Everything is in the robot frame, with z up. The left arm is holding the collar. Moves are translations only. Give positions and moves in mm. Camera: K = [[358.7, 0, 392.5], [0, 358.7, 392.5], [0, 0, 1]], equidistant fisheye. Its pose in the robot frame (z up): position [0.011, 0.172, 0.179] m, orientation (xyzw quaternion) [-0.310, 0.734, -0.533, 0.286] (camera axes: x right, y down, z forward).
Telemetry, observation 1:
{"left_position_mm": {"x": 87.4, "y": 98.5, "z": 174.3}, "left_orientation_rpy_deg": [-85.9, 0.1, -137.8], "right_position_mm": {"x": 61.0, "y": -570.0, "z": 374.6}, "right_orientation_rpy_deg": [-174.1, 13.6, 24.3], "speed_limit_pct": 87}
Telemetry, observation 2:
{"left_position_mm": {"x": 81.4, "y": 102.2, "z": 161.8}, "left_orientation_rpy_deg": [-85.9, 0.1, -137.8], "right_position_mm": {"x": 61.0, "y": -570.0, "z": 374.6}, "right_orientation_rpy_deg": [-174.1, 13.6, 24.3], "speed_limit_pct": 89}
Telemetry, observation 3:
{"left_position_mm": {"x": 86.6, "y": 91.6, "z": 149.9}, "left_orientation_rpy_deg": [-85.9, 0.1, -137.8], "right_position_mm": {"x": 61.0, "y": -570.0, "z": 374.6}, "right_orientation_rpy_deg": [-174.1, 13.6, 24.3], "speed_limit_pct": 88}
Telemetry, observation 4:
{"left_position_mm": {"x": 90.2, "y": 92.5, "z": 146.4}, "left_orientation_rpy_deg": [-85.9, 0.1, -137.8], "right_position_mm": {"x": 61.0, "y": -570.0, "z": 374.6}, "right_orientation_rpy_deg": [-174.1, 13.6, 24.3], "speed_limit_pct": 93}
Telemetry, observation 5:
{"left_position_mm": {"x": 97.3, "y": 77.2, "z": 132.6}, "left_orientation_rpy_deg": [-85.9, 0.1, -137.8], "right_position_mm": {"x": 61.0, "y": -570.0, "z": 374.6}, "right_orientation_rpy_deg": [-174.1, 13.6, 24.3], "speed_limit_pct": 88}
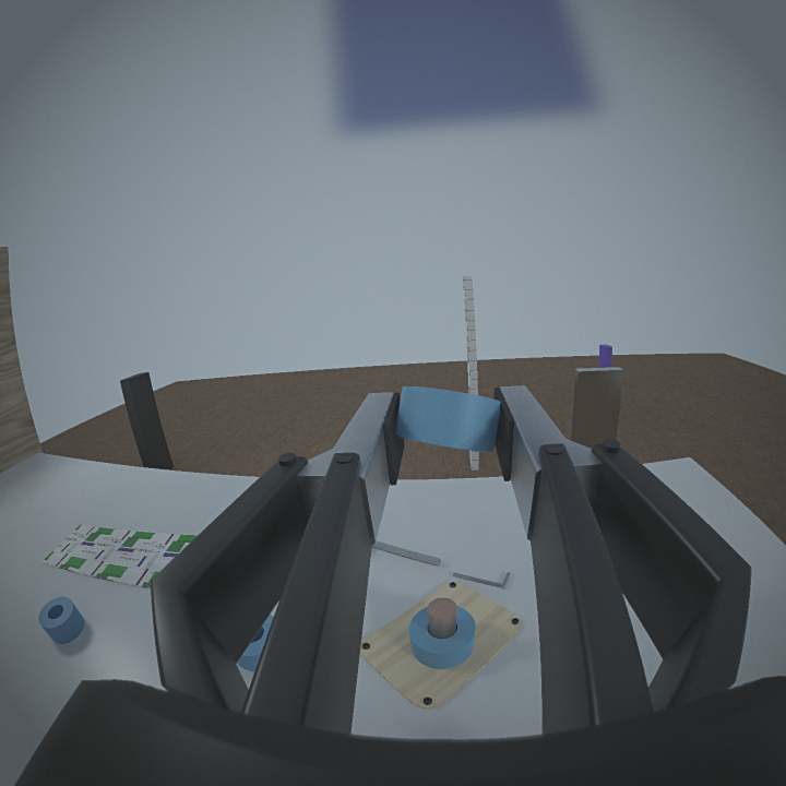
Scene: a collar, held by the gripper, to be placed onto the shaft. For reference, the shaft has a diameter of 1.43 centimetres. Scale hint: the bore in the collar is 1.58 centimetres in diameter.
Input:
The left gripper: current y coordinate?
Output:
77.2
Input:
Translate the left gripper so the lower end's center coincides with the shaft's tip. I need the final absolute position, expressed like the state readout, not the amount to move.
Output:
{"x": 103.2, "y": 74.8, "z": 40.0}
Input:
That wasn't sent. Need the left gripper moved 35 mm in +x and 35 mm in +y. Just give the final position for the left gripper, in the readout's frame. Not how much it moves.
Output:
{"x": 132.3, "y": 112.2, "z": 132.6}
